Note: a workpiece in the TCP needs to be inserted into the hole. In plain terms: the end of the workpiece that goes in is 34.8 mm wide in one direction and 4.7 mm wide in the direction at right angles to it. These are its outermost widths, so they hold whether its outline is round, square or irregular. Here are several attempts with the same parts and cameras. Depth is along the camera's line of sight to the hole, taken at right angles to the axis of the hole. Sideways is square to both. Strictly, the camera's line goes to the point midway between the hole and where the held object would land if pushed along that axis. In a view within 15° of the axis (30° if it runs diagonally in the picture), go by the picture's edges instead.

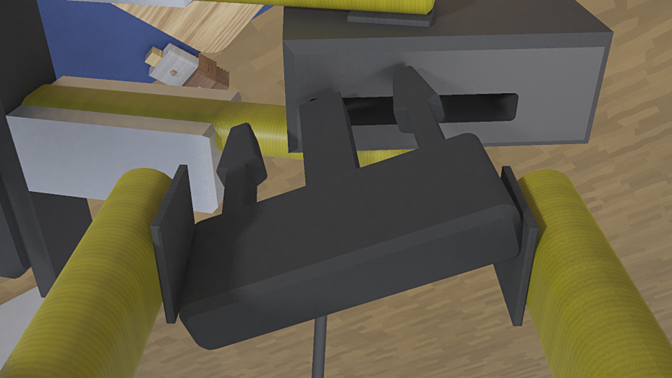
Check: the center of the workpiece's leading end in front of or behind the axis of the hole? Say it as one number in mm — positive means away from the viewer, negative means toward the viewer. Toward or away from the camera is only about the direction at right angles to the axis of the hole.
-5

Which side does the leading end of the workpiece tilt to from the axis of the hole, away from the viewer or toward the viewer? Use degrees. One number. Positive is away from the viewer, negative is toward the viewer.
-1

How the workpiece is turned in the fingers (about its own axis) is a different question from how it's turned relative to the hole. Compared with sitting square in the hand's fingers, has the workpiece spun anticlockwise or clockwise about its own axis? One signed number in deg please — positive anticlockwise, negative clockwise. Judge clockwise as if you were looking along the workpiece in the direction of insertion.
19
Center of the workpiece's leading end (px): [323, 109]
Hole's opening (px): [413, 110]
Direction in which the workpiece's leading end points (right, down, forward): [-0.09, -0.55, 0.83]

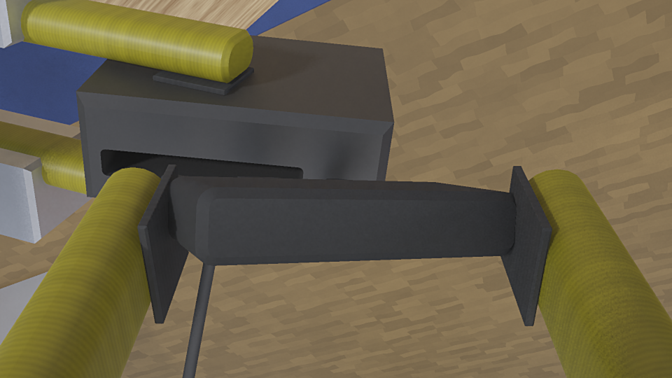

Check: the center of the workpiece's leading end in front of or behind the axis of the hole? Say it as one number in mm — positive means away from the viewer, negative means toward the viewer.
-4

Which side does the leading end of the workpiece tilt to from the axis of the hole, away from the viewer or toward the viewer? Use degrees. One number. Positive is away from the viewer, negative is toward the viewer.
31

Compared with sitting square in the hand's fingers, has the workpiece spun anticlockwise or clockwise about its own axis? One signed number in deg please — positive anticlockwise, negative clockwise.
-3
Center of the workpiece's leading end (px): [256, 190]
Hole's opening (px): [202, 171]
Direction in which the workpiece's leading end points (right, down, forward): [-0.42, -0.09, 0.91]

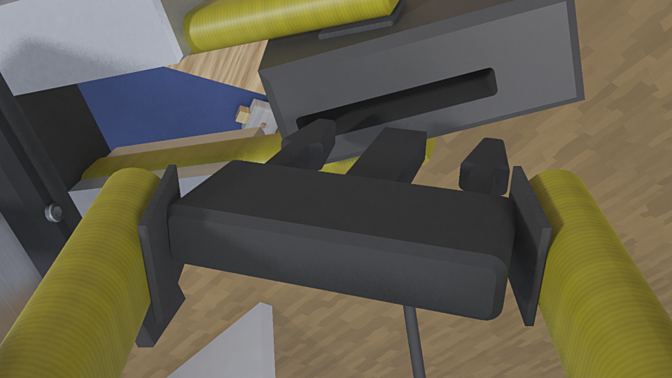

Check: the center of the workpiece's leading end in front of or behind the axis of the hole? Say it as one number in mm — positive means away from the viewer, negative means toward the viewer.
3

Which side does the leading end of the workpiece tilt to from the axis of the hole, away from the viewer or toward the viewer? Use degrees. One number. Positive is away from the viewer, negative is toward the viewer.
10

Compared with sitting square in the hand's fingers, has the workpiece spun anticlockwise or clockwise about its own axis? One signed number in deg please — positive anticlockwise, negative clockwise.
-1
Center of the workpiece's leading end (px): [405, 142]
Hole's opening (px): [395, 106]
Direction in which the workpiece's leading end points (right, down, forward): [0.31, -0.37, 0.88]

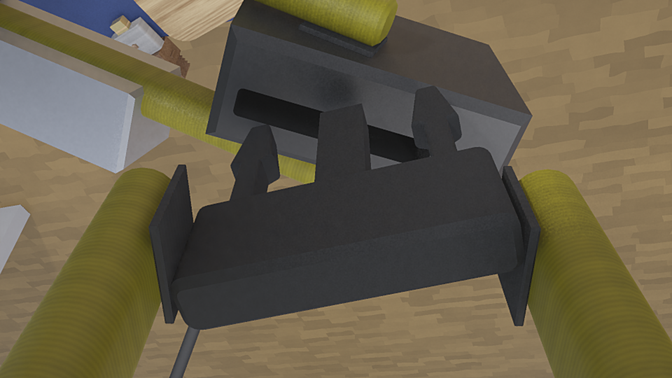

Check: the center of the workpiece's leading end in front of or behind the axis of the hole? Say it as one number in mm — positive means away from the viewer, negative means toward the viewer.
-4

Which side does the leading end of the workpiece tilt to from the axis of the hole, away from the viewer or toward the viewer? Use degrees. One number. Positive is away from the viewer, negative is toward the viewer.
0

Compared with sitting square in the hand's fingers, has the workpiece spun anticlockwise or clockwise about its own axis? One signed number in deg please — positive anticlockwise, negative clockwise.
14
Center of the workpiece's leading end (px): [344, 119]
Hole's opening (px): [334, 129]
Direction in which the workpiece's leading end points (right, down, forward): [0.01, -0.50, 0.87]

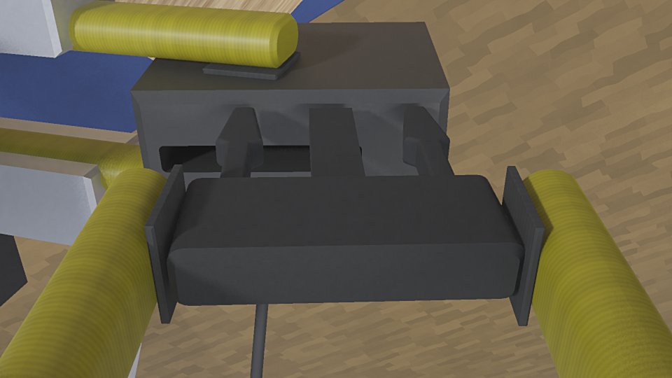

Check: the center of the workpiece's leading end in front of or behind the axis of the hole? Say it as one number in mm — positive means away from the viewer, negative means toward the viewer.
-11

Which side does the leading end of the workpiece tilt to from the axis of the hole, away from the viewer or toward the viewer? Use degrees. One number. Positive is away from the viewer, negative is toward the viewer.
1

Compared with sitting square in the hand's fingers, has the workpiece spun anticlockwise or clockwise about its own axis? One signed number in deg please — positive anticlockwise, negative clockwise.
-1
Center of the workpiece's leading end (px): [330, 120]
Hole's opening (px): [260, 158]
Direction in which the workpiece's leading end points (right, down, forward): [-0.06, -0.50, 0.87]

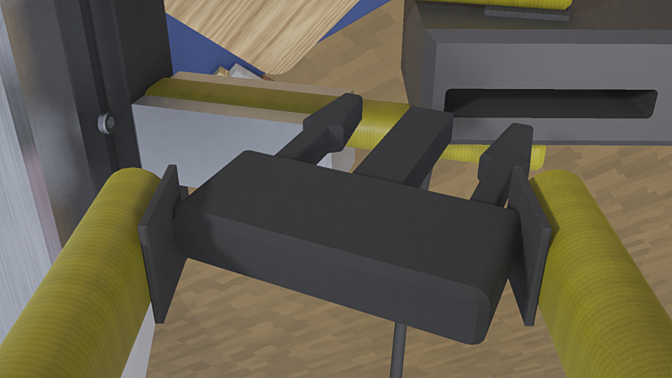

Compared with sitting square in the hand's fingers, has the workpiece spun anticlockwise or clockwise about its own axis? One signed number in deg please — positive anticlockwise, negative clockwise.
0
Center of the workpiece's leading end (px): [432, 121]
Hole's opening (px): [549, 103]
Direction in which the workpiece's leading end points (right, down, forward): [0.43, -0.48, 0.77]

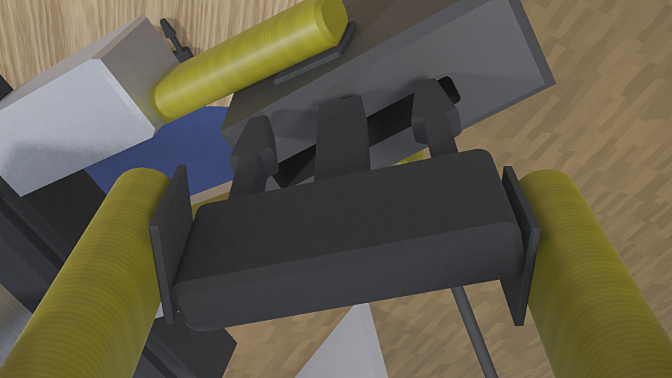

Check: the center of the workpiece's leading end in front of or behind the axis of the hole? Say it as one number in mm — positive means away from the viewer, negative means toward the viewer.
-6

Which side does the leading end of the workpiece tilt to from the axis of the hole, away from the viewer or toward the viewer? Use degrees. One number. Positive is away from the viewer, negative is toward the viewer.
-2

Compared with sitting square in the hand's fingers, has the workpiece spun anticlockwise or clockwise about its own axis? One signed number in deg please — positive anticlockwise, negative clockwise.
13
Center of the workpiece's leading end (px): [343, 111]
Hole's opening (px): [361, 135]
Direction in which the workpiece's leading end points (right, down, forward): [0.01, -0.54, 0.84]

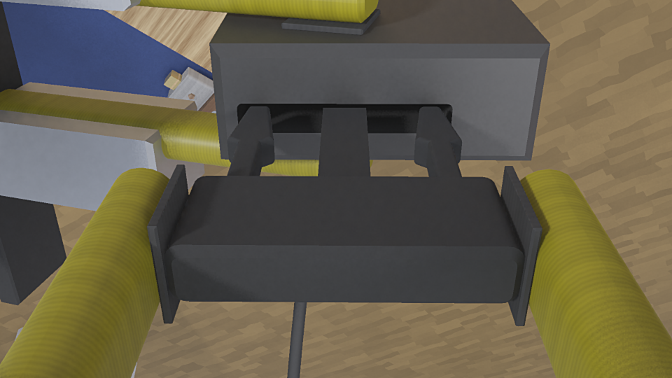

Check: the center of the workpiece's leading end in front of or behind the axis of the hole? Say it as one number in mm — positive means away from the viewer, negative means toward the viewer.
0

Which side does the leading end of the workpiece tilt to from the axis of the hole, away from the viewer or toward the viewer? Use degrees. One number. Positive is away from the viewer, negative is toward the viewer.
0

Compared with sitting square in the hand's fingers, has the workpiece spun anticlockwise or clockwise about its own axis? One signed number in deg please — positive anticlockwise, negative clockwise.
0
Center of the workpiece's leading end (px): [344, 119]
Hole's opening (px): [344, 118]
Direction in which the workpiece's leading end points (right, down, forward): [0.01, -0.50, 0.87]
